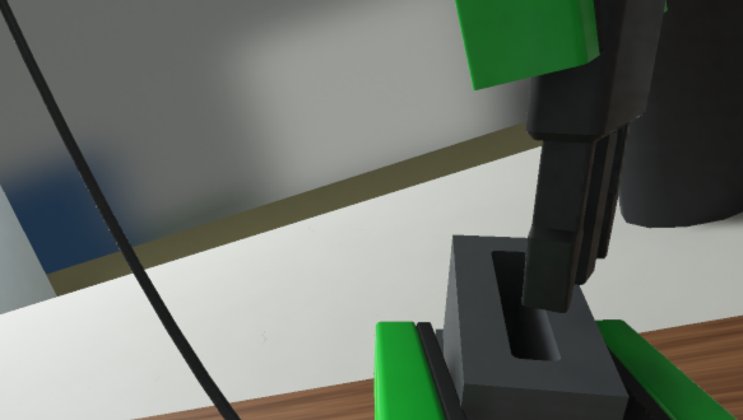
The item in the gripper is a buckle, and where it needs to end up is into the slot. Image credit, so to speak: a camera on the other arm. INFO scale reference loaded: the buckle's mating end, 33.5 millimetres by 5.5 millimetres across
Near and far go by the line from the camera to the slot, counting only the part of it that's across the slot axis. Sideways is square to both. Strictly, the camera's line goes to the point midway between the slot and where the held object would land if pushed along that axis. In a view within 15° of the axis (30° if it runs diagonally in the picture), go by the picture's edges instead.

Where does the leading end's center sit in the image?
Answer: (568, 277)
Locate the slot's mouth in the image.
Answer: (520, 297)
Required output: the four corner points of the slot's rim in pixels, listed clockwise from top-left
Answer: (490, 250), (527, 252), (562, 362), (511, 358)
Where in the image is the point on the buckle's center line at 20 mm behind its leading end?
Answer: (590, 136)
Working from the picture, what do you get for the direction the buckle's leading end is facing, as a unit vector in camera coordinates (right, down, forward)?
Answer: [0.01, 0.93, 0.37]
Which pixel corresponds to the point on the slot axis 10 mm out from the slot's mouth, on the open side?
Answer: (530, 237)
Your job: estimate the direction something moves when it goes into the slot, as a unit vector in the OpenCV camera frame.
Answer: [0.03, 0.87, 0.50]
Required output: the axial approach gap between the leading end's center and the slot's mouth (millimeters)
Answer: 5.0
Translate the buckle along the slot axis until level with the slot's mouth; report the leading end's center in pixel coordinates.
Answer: (562, 306)
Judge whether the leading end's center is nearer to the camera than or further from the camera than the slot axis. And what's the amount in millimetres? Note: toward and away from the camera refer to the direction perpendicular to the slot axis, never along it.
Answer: 0.8 mm nearer
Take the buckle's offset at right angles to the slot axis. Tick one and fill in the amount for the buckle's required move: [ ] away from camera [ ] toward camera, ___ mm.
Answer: Away from camera, 0.8 mm
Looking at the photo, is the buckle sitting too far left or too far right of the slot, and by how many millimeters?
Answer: Too far right, 6.1 mm
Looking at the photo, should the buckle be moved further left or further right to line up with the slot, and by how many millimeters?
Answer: Further left, 6.1 mm
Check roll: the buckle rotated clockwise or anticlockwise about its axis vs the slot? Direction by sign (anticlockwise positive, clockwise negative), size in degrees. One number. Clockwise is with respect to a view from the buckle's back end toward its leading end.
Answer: -23
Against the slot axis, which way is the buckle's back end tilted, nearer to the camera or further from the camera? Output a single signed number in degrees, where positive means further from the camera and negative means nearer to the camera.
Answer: +8
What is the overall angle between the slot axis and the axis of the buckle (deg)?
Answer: 8
